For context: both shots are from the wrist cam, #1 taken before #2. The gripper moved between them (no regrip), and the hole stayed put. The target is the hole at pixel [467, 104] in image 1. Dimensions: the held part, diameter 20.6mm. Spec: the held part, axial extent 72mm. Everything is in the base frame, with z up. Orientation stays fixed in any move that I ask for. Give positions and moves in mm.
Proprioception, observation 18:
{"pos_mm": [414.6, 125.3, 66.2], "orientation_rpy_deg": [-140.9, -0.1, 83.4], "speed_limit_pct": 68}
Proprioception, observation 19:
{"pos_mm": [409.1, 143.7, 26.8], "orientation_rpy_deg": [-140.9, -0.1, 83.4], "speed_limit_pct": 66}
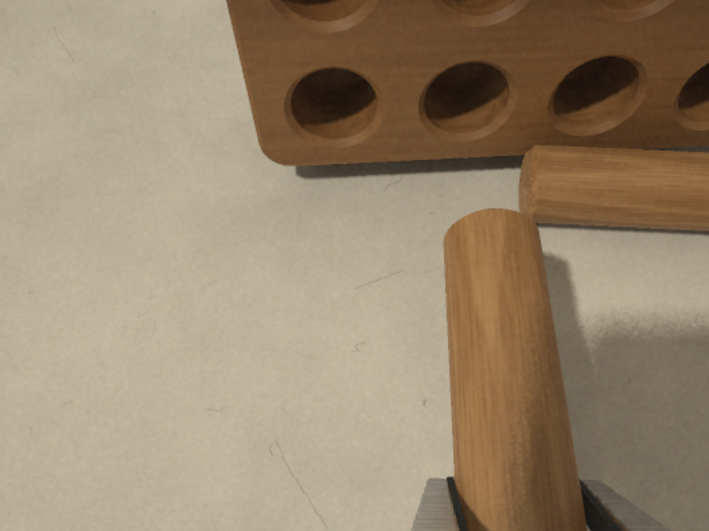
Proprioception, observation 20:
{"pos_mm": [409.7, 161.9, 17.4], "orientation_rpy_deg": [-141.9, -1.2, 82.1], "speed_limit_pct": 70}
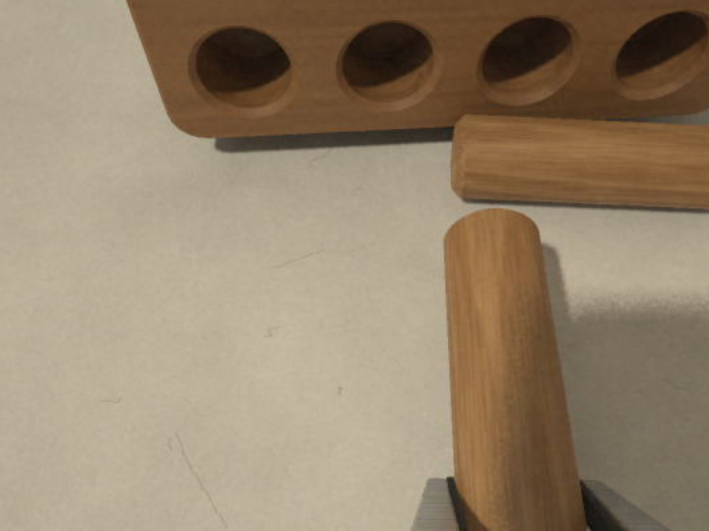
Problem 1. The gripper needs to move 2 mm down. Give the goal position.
[409.7, 161.9, 15.4]
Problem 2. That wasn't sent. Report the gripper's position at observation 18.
[414.6, 125.3, 66.2]
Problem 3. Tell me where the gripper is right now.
[409.7, 161.9, 17.4]
